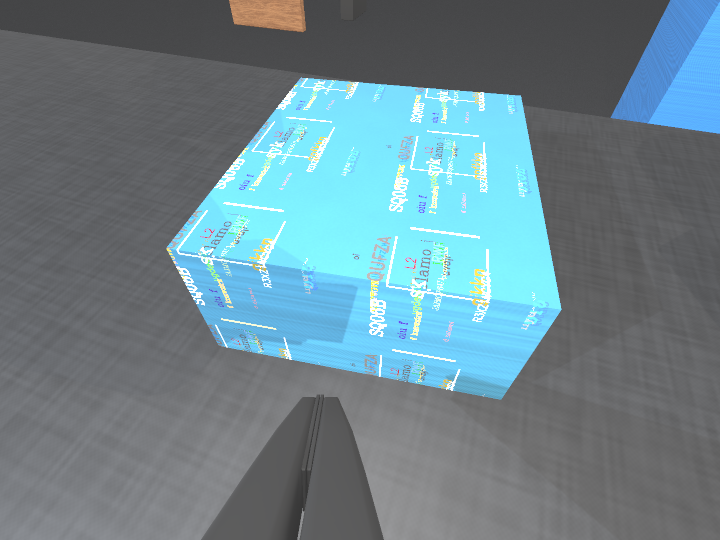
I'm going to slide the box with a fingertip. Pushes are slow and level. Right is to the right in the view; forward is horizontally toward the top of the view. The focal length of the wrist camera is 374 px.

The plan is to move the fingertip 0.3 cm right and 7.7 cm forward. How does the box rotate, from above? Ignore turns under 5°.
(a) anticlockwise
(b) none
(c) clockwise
c
